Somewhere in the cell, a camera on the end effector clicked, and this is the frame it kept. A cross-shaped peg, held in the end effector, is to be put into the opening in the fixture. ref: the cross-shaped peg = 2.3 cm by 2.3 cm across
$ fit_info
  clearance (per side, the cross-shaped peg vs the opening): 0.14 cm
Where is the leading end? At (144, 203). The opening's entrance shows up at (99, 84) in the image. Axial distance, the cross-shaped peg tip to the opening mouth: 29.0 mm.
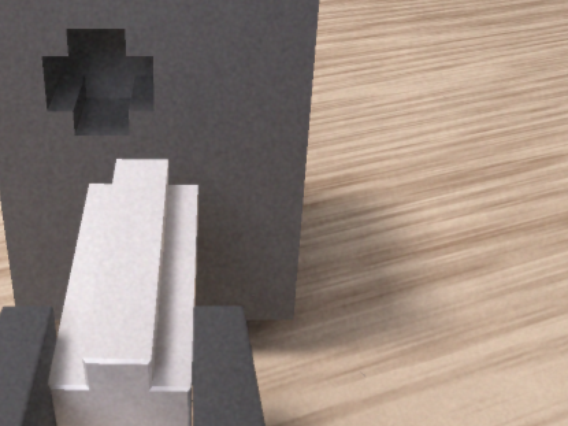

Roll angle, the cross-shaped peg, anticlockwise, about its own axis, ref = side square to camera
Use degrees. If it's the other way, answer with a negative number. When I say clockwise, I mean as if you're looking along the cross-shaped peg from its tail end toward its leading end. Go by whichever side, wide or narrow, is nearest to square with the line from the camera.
8
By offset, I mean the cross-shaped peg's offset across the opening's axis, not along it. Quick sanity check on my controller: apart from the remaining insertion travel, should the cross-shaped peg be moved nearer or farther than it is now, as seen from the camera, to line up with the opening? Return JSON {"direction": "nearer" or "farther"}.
{"direction": "nearer"}
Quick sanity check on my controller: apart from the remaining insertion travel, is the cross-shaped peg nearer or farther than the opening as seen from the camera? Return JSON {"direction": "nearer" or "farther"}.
{"direction": "farther"}
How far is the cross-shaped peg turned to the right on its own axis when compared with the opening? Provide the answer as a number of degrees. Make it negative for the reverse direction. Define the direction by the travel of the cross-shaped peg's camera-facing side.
0
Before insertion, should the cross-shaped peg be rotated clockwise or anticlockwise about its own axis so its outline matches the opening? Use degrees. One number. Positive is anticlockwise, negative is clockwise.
0
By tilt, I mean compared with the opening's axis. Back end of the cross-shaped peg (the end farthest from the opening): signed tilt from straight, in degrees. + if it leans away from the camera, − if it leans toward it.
9°
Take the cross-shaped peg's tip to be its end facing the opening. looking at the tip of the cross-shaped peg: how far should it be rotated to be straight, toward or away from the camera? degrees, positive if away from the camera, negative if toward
+9°
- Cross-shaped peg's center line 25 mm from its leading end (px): (136, 278)
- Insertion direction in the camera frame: [0.00, -0.54, 0.84]
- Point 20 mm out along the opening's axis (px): (90, 114)
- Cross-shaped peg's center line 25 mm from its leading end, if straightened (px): (138, 262)
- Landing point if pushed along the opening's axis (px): (150, 150)
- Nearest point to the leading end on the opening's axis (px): (85, 130)
